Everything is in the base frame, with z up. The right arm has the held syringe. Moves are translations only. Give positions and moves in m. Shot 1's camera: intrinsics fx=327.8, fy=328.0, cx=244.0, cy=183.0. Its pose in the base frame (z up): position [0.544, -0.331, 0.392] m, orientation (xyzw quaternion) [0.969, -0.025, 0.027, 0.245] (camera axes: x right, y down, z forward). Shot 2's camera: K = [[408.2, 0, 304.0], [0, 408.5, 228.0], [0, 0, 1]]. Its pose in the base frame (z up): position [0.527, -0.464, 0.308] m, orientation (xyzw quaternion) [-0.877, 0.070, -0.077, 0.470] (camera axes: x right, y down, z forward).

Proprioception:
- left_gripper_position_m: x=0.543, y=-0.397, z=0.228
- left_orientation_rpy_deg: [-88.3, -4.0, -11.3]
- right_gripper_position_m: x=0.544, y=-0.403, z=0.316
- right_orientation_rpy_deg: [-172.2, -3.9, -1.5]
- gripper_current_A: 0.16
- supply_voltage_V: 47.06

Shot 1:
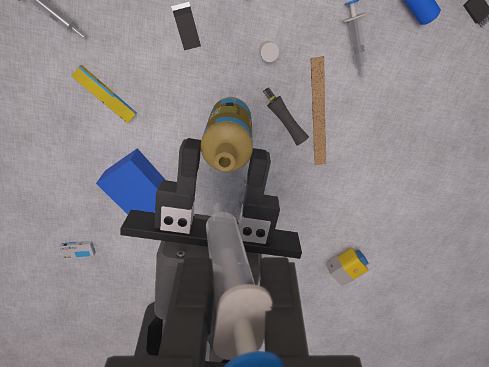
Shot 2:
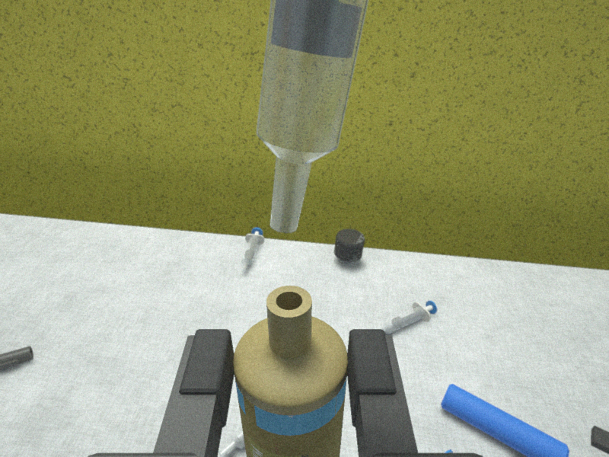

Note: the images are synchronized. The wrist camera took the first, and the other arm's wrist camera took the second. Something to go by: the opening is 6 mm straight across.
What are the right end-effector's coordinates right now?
x=0.544, y=-0.403, z=0.316

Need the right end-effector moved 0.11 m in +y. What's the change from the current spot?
x=0.000, y=0.110, z=0.000
